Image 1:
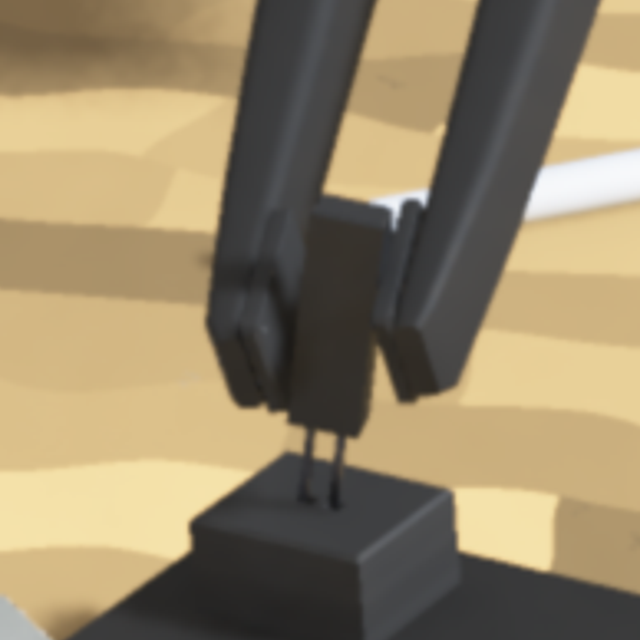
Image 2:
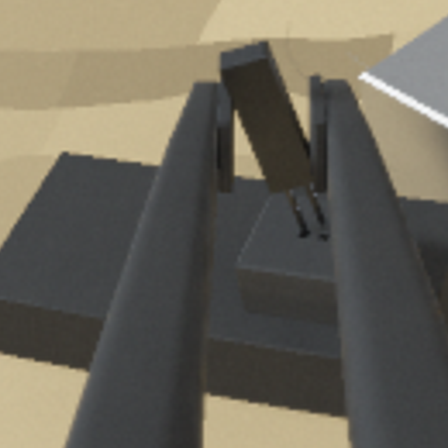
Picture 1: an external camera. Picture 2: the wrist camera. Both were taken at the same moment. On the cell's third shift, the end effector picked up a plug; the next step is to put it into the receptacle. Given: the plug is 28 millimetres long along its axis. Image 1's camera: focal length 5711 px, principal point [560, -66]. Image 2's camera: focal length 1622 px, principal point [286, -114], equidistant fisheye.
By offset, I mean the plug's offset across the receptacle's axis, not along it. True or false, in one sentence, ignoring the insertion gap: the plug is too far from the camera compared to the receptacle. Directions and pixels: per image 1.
False, it is not too far from the camera.

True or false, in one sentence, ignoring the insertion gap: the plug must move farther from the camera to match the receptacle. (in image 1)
True, it must move farther from the camera.

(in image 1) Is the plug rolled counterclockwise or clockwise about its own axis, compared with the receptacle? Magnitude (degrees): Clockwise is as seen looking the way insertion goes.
Hard to tell from this view: probably between 9 degrees clockwise and 29 degrees counterclockwise. A closer look or another angle would help.

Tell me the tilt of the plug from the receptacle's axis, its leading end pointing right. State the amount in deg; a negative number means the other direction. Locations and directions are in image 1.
-9

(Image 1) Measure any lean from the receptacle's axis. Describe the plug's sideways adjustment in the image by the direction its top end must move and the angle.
Left, 9°

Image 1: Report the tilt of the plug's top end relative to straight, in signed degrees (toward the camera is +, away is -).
+7°

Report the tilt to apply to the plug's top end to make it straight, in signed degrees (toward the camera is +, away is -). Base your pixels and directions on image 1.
-7°
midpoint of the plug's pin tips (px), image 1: [318, 503]
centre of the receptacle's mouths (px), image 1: [321, 502]
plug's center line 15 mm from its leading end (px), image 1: [336, 345]
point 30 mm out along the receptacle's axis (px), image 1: [297, 163]
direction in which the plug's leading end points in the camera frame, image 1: [-0.12, 0.88, 0.45]
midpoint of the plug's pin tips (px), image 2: [313, 226]
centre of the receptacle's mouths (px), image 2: [314, 235]
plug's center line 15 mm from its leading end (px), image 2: [276, 136]
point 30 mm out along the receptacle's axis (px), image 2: [283, 47]
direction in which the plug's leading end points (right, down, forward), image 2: [0.31, 0.84, 0.44]
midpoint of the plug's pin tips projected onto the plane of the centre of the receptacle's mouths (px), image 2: [314, 229]
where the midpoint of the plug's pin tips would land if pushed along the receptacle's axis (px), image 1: [318, 508]

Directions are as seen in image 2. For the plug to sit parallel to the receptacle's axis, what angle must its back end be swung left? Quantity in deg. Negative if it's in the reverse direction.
-10

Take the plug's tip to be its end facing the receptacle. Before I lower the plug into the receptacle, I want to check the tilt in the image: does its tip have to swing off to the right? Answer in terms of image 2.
No
